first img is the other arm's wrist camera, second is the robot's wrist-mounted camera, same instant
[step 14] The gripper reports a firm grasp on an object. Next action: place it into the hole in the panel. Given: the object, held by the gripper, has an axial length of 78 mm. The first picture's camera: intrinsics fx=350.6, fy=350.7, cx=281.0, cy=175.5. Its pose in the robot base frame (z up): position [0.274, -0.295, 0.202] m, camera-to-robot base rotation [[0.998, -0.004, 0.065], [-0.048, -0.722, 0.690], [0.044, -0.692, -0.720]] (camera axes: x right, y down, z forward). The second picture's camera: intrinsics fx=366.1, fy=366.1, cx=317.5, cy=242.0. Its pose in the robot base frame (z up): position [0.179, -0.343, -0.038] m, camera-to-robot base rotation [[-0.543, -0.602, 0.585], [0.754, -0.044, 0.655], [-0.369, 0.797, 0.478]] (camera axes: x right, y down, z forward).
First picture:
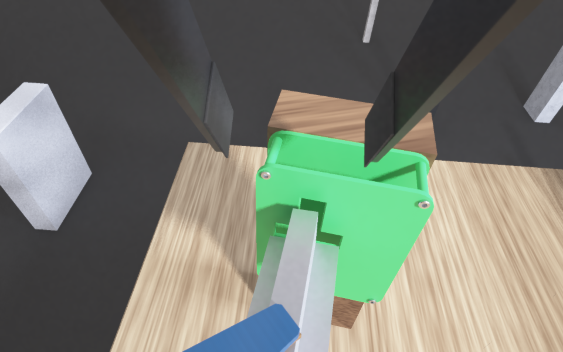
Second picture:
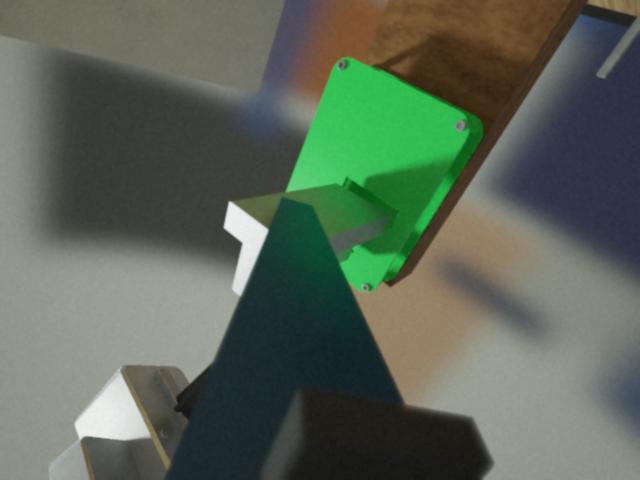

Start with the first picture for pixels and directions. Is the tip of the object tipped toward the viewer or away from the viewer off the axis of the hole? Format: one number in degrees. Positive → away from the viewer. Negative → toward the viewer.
2
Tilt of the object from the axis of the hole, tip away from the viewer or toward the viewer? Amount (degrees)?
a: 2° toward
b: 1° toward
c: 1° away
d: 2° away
d
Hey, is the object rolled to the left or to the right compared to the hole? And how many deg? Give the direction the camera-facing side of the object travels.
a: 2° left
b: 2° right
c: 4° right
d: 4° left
d
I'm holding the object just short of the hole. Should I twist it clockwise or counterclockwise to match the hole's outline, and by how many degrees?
Clockwise, 4 degrees.
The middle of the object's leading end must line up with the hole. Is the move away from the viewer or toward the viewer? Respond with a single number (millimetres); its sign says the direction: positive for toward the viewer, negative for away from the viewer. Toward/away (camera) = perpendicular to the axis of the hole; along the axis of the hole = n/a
-2
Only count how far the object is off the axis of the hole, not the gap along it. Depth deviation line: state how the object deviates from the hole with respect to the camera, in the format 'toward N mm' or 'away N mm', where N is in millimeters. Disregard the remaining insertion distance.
toward 2 mm
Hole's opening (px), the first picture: (309, 223)
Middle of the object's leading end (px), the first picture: (304, 233)
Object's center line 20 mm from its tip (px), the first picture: (298, 266)
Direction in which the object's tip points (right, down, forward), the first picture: [0.20, -0.67, 0.71]
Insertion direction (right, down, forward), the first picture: [0.21, -0.70, 0.68]
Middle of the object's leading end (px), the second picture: (350, 227)
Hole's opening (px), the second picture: (358, 221)
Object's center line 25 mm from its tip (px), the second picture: (325, 236)
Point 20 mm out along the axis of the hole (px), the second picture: (339, 226)
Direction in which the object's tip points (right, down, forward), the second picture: [0.61, -0.22, 0.76]
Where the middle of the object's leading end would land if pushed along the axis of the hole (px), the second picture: (358, 224)
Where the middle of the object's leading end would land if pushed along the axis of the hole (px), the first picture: (307, 220)
